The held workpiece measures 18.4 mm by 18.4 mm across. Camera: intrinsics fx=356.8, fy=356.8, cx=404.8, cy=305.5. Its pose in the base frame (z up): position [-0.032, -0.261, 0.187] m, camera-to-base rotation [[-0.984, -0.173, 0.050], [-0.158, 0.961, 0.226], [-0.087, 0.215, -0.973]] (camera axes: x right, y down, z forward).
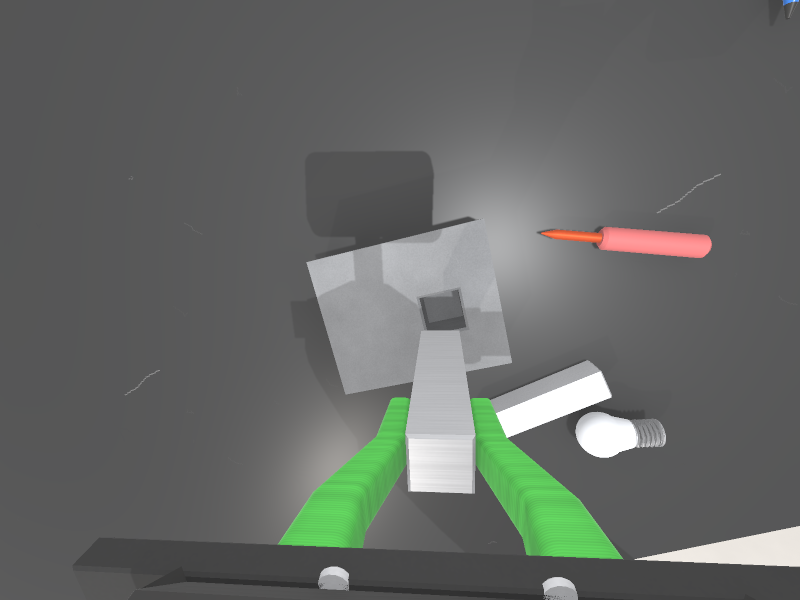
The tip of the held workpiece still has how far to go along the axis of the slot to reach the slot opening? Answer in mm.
Can't tell exactly from nearly end-on: about 19 to 40 mm. A side view would help.
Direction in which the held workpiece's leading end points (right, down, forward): [0.09, -0.26, 0.96]
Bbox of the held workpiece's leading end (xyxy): [423, 331, 457, 363]
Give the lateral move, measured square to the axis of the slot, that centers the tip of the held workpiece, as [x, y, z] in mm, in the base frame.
[0.6, -11.8, 0.0]
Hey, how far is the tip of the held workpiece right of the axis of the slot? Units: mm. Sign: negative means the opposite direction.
-2.0
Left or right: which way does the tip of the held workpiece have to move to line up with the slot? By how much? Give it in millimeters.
Right, 2.0 mm
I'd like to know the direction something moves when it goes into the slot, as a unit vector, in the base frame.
[0.00, 0.00, -1.00]
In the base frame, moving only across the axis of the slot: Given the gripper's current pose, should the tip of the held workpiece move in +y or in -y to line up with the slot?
-y
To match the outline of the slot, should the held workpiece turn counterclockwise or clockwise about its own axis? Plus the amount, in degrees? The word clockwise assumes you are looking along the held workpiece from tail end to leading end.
Counterclockwise, 11°
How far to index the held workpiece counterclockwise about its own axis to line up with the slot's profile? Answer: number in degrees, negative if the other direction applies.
11
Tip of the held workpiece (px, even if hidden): [440, 347]
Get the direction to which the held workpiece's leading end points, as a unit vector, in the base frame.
[0.00, -0.05, -1.00]
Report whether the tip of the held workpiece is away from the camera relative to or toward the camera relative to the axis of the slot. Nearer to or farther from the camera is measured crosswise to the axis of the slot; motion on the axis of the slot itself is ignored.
Away
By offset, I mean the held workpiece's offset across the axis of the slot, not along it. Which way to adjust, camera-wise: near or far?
Near.
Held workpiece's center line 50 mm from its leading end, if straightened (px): [441, 393]
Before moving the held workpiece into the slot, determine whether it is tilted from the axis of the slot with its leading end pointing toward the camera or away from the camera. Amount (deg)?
Toward, 3°
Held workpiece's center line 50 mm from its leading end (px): [440, 399]
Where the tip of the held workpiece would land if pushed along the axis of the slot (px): [440, 333]
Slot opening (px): [442, 313]
